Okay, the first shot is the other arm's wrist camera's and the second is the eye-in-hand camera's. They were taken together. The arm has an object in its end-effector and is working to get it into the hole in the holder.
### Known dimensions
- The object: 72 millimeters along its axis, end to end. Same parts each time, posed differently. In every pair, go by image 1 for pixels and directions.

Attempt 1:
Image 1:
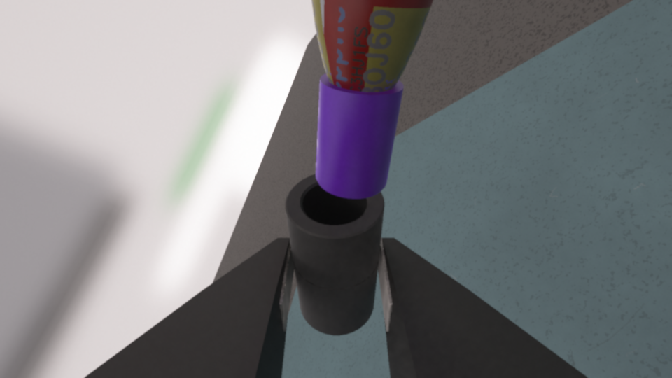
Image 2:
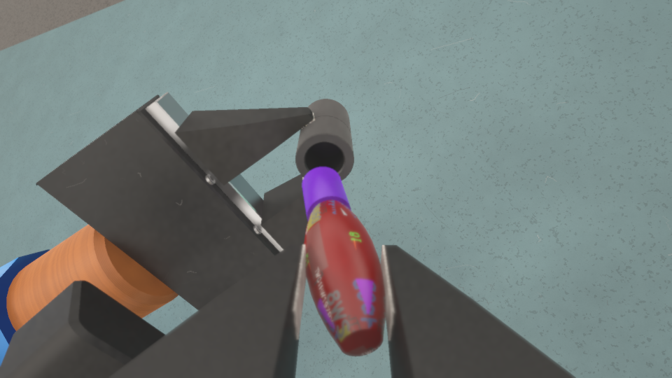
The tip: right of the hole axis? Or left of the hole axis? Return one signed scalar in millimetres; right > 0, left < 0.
3.8
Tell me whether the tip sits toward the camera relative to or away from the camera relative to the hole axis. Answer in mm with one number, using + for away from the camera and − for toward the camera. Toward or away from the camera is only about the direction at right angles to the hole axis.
-3.7
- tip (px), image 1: (351, 179)

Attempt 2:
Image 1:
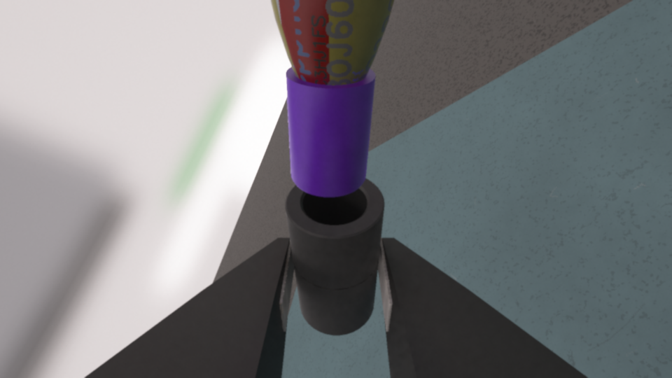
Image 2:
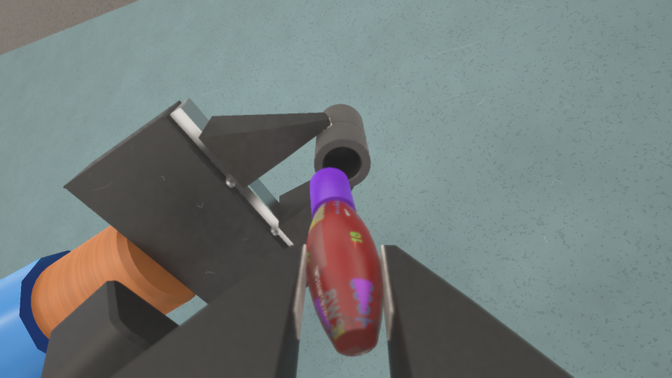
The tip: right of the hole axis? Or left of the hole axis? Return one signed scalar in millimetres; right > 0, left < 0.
-1.3
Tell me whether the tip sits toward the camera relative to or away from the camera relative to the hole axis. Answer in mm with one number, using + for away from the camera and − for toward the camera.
-6.0
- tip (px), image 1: (328, 175)

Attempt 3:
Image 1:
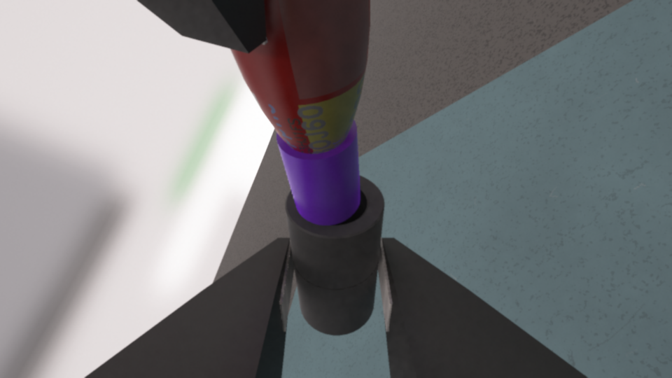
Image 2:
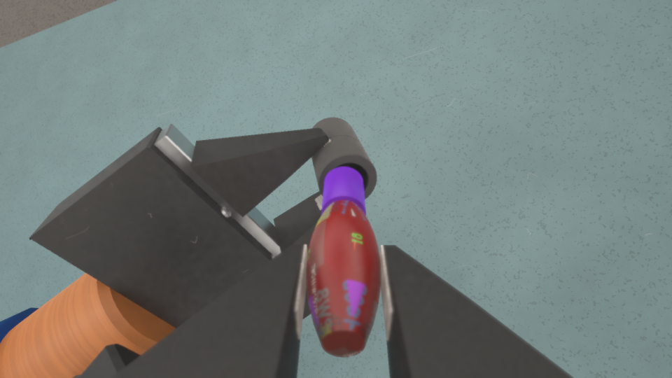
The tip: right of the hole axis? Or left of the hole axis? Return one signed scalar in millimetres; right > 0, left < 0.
-1.6
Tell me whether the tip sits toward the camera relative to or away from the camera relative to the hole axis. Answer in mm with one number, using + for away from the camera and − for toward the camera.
-1.5
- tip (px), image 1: (328, 199)
